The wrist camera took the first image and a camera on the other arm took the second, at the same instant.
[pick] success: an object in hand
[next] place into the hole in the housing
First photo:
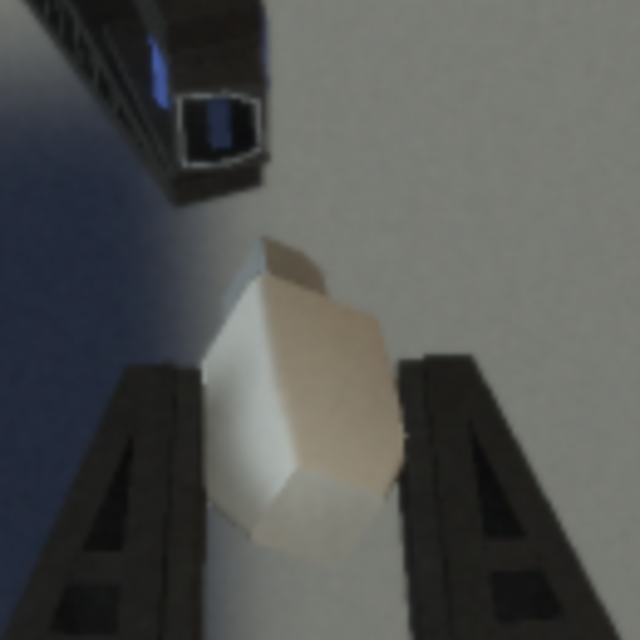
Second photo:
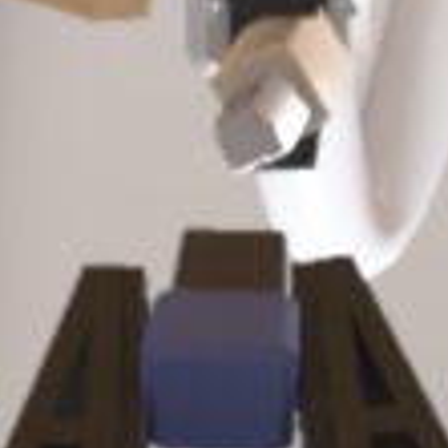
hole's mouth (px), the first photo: (220, 129)
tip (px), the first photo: (275, 280)
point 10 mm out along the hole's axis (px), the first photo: (227, 184)
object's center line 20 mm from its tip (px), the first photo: (295, 397)
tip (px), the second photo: (246, 139)
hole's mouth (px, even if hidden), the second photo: (234, 271)
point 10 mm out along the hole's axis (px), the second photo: (240, 225)
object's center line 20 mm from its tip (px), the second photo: (281, 78)
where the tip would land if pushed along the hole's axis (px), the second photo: (233, 245)
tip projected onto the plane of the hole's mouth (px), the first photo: (250, 127)
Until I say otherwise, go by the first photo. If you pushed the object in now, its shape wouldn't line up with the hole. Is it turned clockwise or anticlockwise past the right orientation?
It's turned clockwise past it.
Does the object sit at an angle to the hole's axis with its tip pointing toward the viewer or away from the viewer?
away
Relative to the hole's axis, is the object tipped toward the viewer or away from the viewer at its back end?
toward
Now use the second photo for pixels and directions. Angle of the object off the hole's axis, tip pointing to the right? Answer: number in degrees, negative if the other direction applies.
-11
